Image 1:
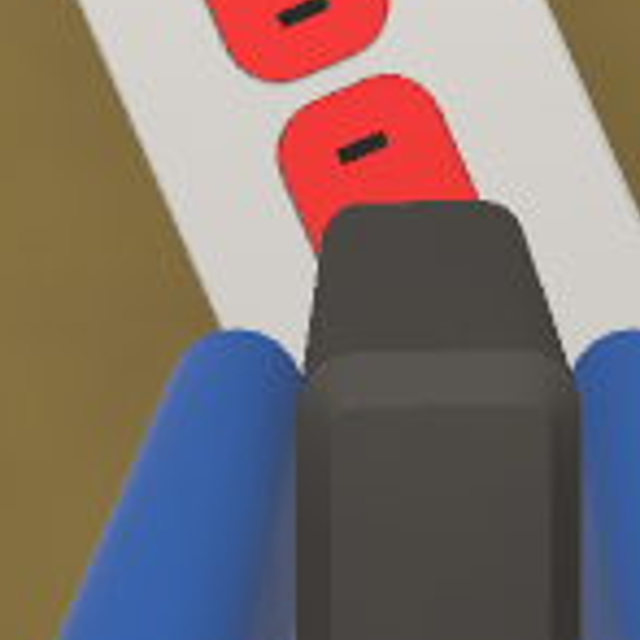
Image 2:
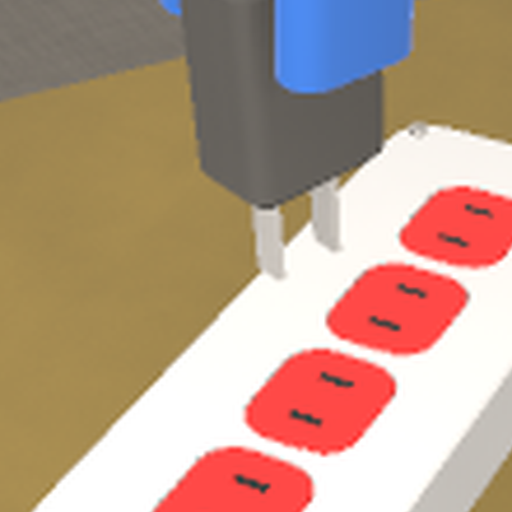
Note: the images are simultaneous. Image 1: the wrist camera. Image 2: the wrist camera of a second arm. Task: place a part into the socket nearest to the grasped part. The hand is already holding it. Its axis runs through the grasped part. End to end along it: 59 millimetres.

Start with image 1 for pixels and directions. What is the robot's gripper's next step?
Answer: Swing the part's back end 2° to the left and 3° away from the viewer, pivoting on its tip. Turn it 24° anticlockwise, as seen from its back end. Shift the part 5 mm to the left and 1 mm away from the viewer. Then push it straight in.
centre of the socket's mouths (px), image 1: (380, 189)
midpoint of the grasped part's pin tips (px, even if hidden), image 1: (417, 270)
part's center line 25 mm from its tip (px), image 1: (424, 364)
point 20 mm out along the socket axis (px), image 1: (373, 244)
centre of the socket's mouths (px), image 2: (320, 399)
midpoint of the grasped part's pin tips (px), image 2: (300, 260)
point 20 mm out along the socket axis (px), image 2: (321, 315)
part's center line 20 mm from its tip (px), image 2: (292, 163)
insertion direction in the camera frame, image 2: [0.03, 0.68, 0.73]
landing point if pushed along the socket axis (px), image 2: (300, 386)
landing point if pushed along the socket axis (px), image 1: (420, 184)
